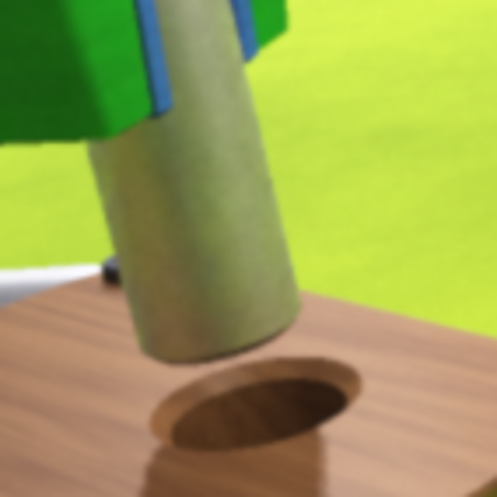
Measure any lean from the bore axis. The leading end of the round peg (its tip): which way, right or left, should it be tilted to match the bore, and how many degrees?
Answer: Left, 4°
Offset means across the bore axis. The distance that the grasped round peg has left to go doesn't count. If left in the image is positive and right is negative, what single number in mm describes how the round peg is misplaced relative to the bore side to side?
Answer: +1.7 mm
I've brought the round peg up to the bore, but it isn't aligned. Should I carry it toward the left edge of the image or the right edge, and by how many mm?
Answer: The right edge, 1.7 mm
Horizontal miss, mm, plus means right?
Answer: -1.7 mm
